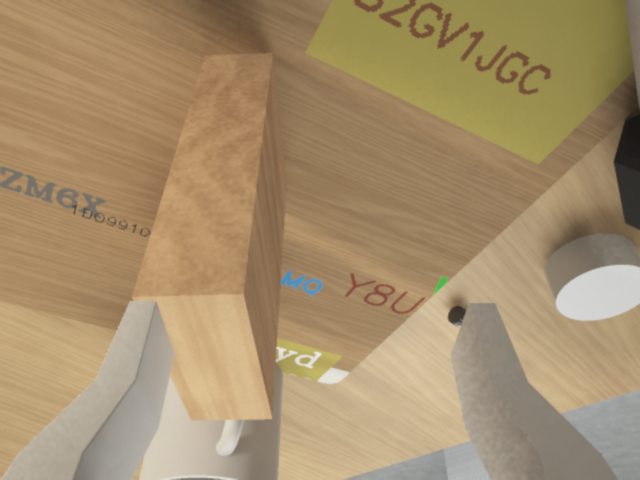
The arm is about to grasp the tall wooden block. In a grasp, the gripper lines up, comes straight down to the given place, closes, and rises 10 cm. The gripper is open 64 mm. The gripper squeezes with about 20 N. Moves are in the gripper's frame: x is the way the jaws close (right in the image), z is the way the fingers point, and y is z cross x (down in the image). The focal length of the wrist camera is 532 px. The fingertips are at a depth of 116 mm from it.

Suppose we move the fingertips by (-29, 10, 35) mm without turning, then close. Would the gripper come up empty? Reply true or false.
false

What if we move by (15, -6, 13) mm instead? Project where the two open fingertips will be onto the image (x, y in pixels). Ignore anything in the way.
(237, 264) and (519, 266)

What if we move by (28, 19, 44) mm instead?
(299, 243) and (512, 245)

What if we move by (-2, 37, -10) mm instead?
(178, 442) and (428, 443)
